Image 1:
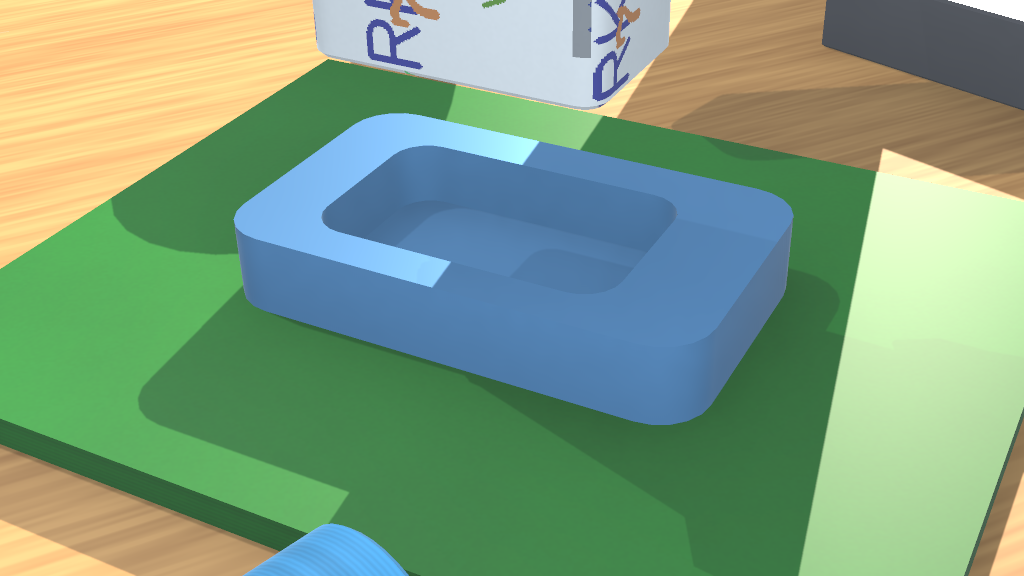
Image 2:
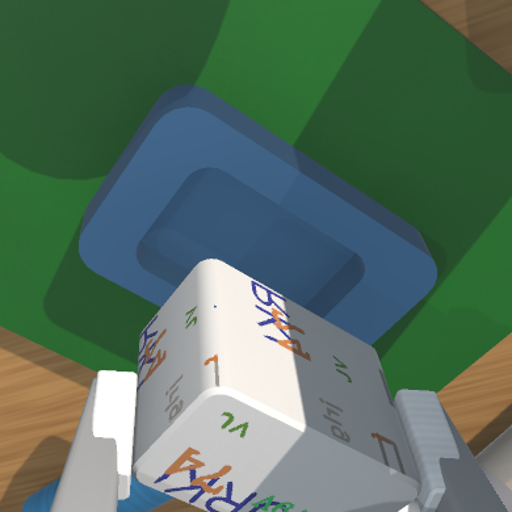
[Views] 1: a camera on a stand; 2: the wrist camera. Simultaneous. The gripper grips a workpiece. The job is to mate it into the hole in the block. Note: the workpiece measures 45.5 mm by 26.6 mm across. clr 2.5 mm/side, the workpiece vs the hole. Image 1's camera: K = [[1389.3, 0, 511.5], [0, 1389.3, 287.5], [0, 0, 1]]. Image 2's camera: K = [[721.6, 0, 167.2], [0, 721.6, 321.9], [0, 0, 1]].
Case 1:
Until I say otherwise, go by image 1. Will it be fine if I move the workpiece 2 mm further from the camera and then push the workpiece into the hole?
Yes. It's already straight, so go ahead.
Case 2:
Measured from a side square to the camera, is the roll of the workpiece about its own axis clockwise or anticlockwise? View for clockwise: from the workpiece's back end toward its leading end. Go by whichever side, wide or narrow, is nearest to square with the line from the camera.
Clockwise
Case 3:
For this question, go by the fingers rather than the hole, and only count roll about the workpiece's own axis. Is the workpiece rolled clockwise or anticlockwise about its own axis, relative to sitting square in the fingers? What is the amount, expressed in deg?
Clockwise, 29 degrees
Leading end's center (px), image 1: [492, 49]
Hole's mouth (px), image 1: [498, 213]
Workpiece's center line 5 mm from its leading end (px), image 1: [491, 16]
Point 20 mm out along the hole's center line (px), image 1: [495, 94]
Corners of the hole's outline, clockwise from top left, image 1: [305, 223], [412, 140], [689, 202], [604, 302]
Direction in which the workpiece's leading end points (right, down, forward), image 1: [0.02, 0.84, 0.54]
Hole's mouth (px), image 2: [251, 262]
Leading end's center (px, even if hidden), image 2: [258, 345]
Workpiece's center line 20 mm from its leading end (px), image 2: [268, 414]
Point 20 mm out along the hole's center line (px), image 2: [258, 313]
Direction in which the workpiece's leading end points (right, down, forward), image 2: [0.01, -0.62, 0.78]
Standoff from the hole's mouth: 28 mm
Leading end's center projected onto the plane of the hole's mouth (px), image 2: [248, 270]
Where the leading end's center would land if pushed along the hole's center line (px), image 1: [497, 220]
